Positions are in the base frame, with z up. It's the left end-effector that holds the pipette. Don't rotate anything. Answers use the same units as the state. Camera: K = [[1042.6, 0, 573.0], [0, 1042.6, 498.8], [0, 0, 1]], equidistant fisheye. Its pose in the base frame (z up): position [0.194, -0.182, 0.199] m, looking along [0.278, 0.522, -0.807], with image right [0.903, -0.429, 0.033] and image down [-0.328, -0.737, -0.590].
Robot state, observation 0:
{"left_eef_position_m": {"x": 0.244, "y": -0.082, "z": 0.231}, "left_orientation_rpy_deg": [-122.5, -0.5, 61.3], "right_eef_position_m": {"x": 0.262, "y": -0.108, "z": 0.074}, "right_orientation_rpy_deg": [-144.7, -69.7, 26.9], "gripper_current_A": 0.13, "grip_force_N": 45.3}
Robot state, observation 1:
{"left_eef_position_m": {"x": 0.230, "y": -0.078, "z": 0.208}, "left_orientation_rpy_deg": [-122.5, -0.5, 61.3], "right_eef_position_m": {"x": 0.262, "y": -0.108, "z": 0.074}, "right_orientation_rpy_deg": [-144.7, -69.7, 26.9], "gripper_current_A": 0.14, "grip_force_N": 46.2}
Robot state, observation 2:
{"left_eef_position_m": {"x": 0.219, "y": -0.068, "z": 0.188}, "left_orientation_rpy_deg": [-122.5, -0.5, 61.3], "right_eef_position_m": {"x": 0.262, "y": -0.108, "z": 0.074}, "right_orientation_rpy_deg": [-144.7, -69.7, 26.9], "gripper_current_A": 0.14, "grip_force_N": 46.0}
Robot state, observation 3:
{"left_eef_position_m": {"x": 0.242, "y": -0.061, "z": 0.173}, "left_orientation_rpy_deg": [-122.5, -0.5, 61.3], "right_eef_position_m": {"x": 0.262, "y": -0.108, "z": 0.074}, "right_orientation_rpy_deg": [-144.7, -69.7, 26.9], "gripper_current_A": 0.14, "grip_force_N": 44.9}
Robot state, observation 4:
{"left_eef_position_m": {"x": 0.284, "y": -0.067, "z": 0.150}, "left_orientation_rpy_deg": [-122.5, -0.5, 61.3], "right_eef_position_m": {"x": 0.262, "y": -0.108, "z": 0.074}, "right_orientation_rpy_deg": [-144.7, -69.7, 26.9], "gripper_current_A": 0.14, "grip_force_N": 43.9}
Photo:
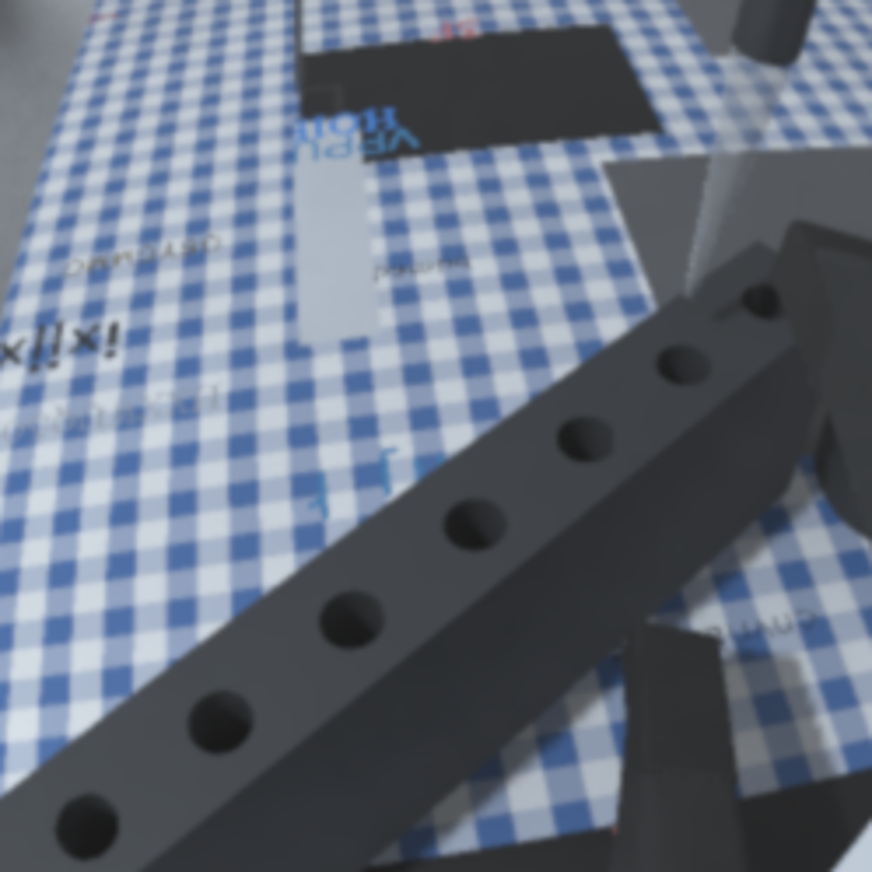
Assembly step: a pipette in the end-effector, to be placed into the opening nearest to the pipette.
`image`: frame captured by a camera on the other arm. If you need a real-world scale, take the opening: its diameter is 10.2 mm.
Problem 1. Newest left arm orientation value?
[-122.5, -0.5, 61.3]

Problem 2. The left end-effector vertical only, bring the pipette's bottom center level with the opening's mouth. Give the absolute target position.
{"x": 0.284, "y": -0.067, "z": 0.139}

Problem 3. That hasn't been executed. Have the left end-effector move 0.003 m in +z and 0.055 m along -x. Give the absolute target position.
{"x": 0.229, "y": -0.067, "z": 0.153}
